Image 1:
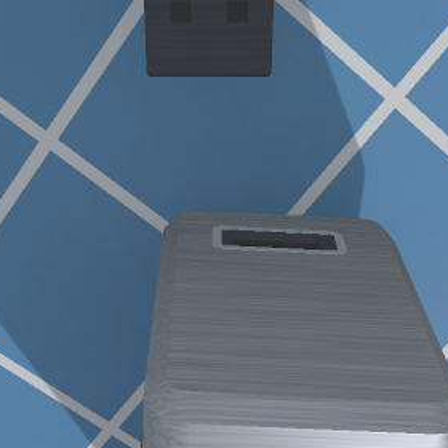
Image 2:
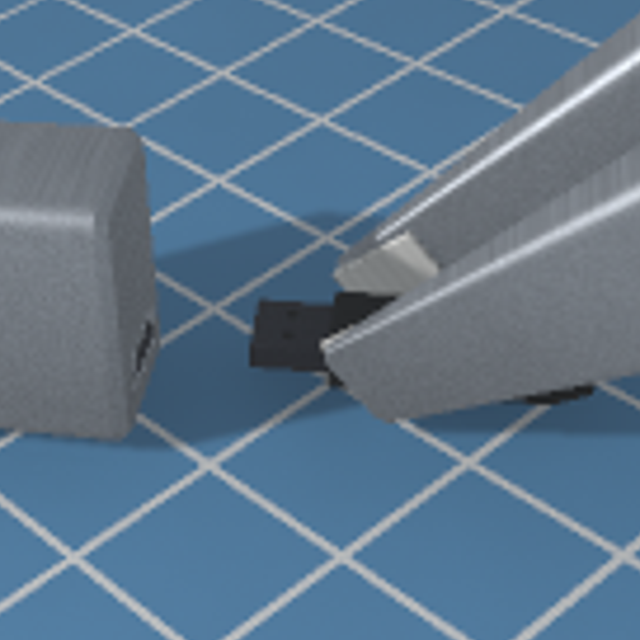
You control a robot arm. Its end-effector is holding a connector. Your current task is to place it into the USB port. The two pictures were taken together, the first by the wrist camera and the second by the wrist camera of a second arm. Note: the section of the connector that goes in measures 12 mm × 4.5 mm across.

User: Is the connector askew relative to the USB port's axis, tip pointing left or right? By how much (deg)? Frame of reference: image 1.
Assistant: right, 3 deg
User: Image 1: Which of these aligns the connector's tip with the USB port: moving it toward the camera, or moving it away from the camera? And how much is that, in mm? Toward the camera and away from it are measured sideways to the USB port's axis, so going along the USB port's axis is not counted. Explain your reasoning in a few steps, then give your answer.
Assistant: Image 1: tip at (209, 72), USB port at (278, 240)
Image 2: tip at (253, 332), USB port at (143, 348)
Let g be the gap along the axis, d the offset away from image 1's camera, and s the offset to the right in image 1
s ≈ -8.3 mm
In image 1 it looks 15.3 mm out along the axis: 0.93 g + 0.36 d + 0.02 s = 15.3
In image 2 it looks -3.9 mm across the axis (down is positive): 0.79 d + 0.61 s = -3.9
Solving: g = 16.1 mm, d = 1.5 mm
Answer: toward, 1.5 mm
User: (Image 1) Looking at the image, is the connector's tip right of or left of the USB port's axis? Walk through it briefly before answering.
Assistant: Tip at (209, 72), USB port at (278, 240)
Gap along the axis ≈ 16.0 mm
Pushed straight in, it lands at (201, 229)
Its miss has a component of 77.5 px left
Scale that way ≈ 9.34 px/mm
Offset = 77.5 / 9.34 = 8.3 mm
Answer: left
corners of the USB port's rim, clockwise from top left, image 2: (150, 312), (152, 335), (135, 384), (133, 361)
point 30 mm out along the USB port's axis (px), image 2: (336, 365)
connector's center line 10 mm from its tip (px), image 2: (317, 337)
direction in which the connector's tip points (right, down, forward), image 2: [-0.97, -0.08, 0.23]
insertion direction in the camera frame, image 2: [-0.95, -0.09, 0.29]
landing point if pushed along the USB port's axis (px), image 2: (155, 324)
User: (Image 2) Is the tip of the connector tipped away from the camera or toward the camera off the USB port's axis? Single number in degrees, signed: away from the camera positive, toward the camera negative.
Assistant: -3
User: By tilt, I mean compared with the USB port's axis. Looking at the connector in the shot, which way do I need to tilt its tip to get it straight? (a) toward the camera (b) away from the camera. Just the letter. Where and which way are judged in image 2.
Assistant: b
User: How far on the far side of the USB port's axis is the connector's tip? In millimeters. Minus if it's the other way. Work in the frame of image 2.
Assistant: +7.5
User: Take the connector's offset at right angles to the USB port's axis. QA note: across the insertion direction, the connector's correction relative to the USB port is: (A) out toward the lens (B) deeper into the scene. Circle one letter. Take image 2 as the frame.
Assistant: A
